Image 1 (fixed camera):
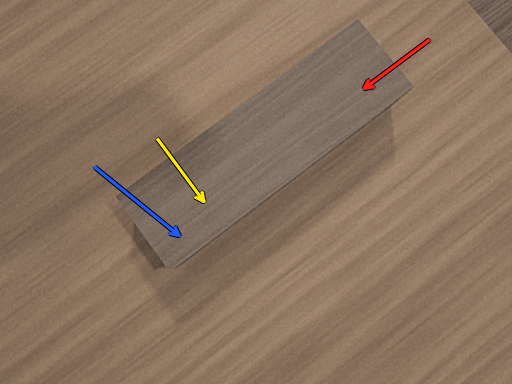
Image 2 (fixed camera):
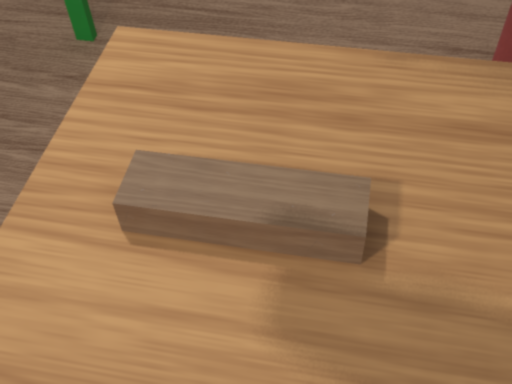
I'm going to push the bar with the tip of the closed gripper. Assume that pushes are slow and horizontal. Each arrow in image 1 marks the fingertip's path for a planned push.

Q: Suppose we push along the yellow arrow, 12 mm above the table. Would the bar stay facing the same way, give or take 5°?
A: No
